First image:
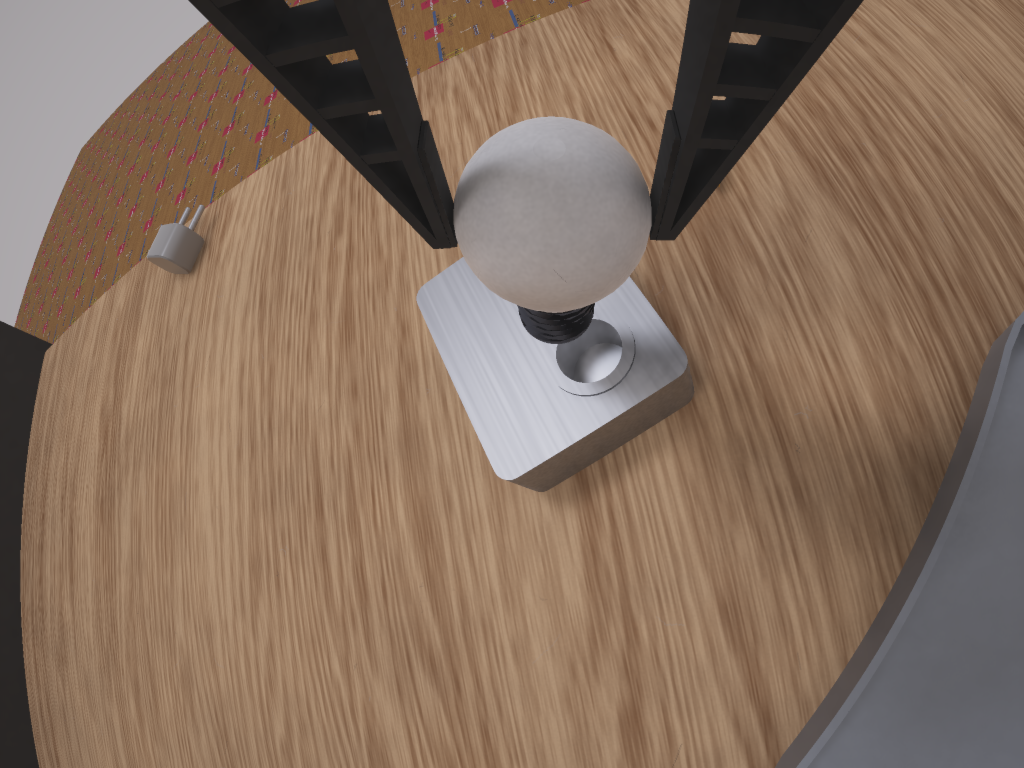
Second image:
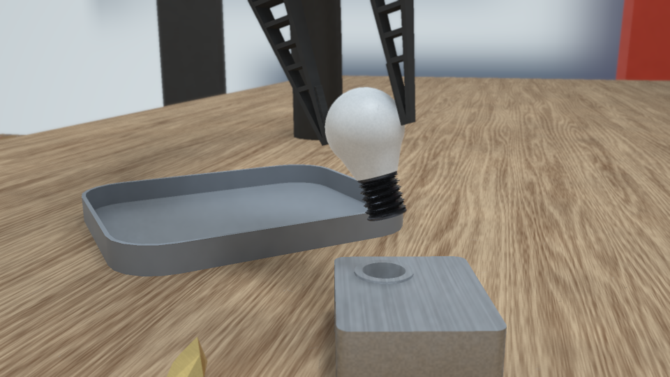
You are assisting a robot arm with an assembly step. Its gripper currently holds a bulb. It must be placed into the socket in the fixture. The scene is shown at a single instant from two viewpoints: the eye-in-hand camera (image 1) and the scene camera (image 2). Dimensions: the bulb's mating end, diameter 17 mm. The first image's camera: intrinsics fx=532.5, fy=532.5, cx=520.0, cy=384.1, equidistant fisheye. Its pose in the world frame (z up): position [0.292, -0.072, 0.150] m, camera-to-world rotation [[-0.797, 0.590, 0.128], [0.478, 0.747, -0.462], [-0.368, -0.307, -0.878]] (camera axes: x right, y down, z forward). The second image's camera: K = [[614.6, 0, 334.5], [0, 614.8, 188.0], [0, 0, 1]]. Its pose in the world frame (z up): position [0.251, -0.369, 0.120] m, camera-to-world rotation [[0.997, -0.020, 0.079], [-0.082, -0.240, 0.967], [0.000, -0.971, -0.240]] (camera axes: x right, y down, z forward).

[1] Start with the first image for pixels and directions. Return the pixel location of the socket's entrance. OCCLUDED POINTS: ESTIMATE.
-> (588, 350)
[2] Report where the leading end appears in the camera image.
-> (556, 310)
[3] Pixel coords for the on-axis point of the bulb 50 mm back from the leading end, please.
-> (549, 159)
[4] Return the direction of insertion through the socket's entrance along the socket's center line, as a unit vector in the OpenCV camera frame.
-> [0.37, 0.31, 0.88]
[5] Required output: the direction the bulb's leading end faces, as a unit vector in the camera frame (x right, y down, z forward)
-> [0.08, 0.30, 0.95]
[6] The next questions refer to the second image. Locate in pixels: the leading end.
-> (387, 215)
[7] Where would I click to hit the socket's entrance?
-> (383, 270)
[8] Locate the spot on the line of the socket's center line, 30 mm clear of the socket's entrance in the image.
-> (385, 200)
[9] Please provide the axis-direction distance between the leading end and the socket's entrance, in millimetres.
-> 23.6 mm
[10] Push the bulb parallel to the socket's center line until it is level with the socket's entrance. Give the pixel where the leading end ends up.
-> (386, 270)
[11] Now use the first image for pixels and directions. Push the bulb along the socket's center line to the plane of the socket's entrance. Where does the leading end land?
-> (584, 349)
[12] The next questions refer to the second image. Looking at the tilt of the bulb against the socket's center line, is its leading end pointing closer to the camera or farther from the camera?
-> closer
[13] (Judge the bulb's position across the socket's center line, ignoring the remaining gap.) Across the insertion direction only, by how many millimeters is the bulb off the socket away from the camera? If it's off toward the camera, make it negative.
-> -0.7 mm
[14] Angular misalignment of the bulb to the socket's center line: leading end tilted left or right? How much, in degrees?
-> right, 15.3 degrees
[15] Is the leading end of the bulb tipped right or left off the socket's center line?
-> right
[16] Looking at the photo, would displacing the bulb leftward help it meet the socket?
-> Yes
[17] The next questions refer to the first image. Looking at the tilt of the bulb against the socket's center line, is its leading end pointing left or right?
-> left
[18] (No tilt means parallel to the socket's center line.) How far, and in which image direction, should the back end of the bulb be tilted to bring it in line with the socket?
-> 17.1° to the left
